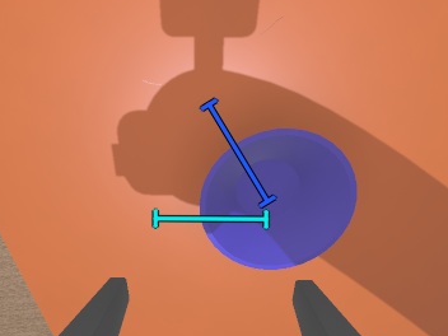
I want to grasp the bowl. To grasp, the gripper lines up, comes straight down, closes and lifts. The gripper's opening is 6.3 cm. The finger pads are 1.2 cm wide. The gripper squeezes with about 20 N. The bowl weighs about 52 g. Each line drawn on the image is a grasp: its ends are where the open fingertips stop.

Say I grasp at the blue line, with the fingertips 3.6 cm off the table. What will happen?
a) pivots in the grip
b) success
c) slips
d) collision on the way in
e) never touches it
e
